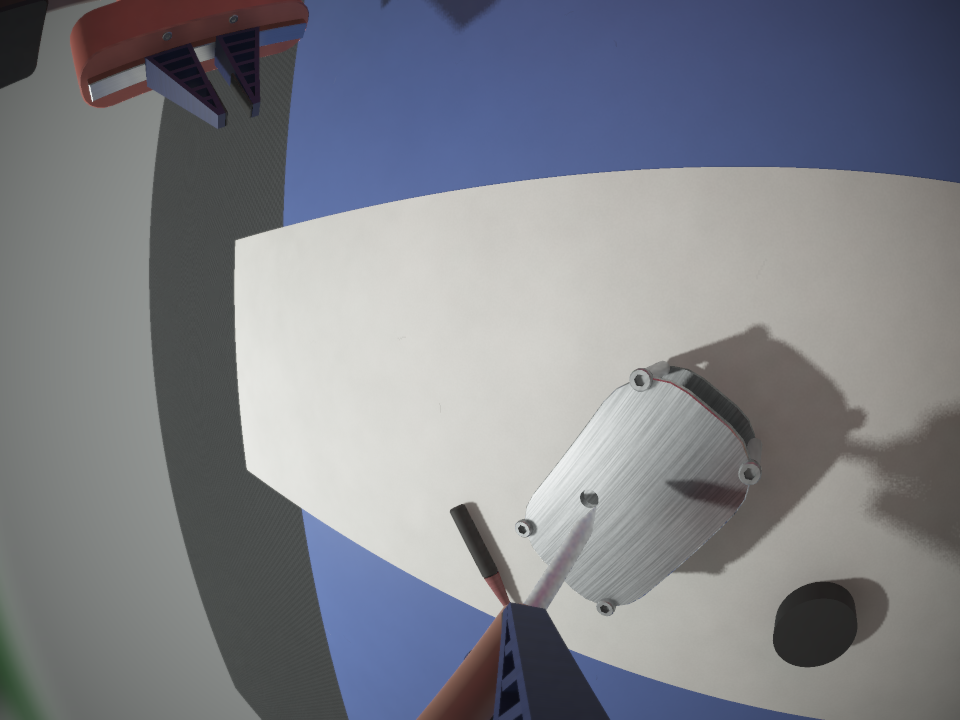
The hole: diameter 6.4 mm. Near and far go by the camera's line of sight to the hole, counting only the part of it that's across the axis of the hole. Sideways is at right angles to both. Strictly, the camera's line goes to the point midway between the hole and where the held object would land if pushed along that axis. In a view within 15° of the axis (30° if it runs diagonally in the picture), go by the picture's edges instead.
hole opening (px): (589, 498)
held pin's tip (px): (595, 507)
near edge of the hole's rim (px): (595, 492)
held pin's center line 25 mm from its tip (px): (552, 578)
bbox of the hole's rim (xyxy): [580, 489, 598, 508]
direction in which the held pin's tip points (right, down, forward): [0.56, -0.50, 0.66]
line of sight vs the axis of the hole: 32 degrees
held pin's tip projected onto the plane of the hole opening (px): (614, 489)
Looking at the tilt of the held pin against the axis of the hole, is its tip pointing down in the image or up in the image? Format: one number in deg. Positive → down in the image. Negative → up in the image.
-14
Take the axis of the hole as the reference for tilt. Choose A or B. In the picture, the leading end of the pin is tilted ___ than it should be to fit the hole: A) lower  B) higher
B
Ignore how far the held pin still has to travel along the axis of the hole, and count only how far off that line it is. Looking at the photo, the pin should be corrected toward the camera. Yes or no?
No
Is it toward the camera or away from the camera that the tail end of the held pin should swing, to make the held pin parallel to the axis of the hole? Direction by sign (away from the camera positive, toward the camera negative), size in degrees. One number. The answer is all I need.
-20
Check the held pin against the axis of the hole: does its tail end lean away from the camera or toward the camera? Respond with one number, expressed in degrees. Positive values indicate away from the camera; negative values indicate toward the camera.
20
